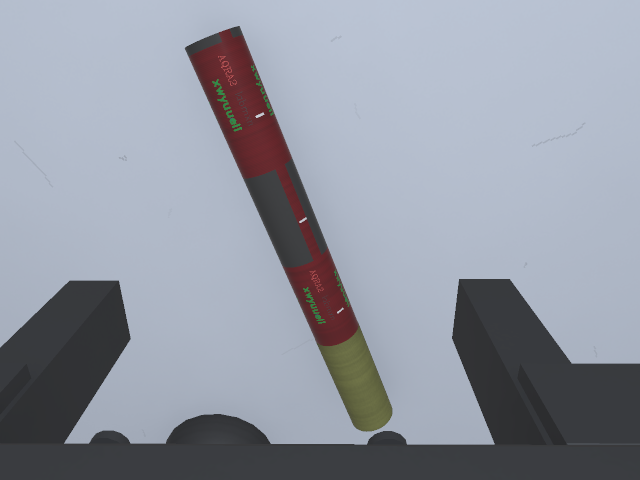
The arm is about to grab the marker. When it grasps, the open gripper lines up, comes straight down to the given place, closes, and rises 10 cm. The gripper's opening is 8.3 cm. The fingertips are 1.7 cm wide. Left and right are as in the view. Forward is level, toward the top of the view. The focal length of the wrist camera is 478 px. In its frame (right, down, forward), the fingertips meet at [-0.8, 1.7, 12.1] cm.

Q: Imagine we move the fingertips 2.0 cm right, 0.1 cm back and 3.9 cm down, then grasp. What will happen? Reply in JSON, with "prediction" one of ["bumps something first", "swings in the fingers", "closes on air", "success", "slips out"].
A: {"prediction": "success"}

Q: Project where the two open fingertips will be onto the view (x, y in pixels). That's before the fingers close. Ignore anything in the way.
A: [232, 248] and [485, 247]

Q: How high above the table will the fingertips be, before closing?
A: 0.5 cm

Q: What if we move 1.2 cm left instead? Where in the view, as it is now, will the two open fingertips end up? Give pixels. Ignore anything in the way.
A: [79, 307] and [406, 307]

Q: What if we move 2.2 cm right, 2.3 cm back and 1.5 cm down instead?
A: [230, 347] and [507, 347]

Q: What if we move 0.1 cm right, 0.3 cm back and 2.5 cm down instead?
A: [163, 274] and [437, 273]

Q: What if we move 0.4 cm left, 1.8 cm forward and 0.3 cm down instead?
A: [102, 237] and [443, 235]

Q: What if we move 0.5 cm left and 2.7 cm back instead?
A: [122, 391] and [423, 391]

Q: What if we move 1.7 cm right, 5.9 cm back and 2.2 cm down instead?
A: [227, 422] and [468, 422]

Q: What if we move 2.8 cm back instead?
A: [142, 394] and [442, 394]
